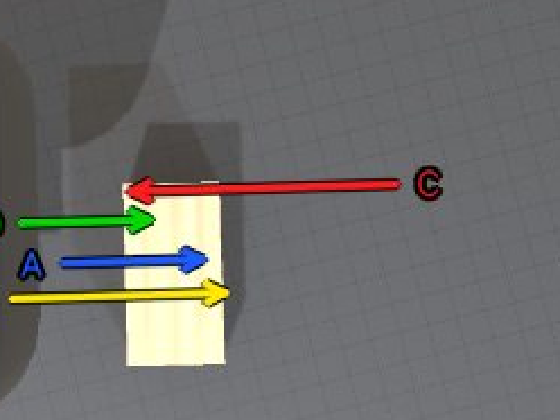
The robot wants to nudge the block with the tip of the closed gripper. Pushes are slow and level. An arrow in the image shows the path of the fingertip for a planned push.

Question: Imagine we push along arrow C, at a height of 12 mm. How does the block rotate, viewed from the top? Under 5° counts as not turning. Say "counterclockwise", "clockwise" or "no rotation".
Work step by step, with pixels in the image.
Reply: The push goes from [396, 184] to [131, 191].
In the image, it goes mostly left.
The center of mass is at [175, 271].
The push's line passes above the center of mass.
Pushing left, above the center of mass, turns it counterclockwise.
Answer: counterclockwise
